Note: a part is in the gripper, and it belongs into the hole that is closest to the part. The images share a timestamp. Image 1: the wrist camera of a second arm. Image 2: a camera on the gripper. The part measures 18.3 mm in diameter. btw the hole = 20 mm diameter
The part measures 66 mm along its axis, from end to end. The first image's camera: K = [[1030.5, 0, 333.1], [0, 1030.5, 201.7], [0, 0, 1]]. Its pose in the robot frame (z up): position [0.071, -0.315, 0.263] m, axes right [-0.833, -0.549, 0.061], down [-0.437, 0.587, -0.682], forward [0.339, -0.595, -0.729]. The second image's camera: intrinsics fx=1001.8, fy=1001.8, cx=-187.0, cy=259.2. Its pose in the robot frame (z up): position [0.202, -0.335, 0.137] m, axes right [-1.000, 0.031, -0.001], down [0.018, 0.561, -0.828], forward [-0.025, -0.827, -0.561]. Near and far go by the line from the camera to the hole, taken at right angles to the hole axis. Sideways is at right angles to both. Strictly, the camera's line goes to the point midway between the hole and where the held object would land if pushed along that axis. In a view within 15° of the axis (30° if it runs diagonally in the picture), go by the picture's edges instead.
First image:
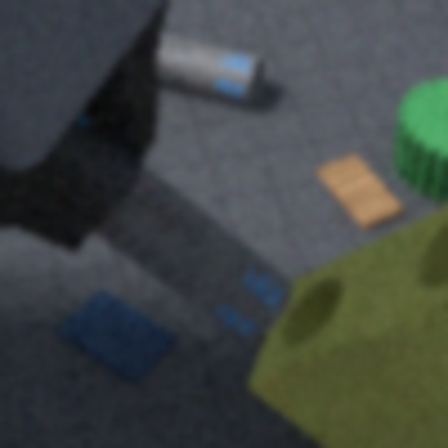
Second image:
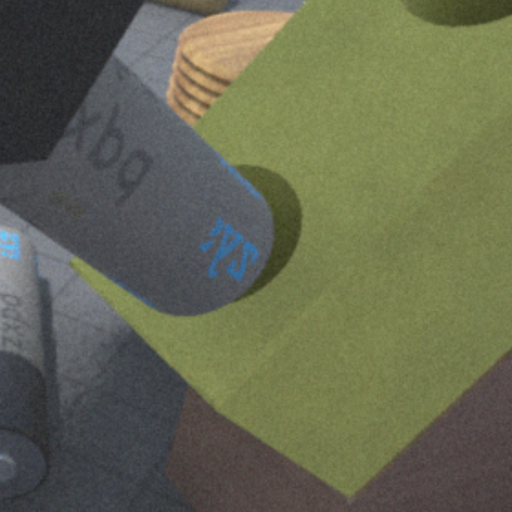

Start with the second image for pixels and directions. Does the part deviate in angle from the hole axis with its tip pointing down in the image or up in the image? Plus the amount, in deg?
0 degrees
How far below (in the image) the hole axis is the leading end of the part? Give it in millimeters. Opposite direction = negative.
3.0
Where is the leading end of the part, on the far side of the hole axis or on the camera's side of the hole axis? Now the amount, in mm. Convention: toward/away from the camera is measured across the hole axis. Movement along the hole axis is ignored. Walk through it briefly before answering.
The second image: tip at (197, 245), hole at (222, 234)
The first image: tip at (266, 310), hole at (312, 311)
Let g be the gap along the axis, d the offset away from the second image's camera, and s the offset downward in the second image
s ≈ 3.0 mm
In the second image it looks 1.1 mm out along the axis: 0.61 g + 0.8 d - 0.01 s = 1.1
In the first image it looks 8.3 mm out along the axis: 0.91 g + 0.27 d + 0.33 s = 8.3
Solving: g = 9.8 mm, d = -6.1 mm
So: camera's side, 6.1 mm
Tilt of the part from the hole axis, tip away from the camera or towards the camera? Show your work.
If it were straight, the part would be seen about 38° from end-on
It's seen about 36° from end-on
Its back end leans 38 - 36 = 2° towards the camera, so its tip points away from the camera
So: away
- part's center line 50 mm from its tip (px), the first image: (93, 179)
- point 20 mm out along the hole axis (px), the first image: (251, 260)
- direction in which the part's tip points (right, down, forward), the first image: [0.70, 0.59, 0.39]
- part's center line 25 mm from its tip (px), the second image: (84, 153)
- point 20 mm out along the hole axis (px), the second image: (141, 163)
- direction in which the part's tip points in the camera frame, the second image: [0.70, 0.37, 0.61]
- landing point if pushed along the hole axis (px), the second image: (235, 277)
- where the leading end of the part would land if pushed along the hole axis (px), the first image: (296, 334)
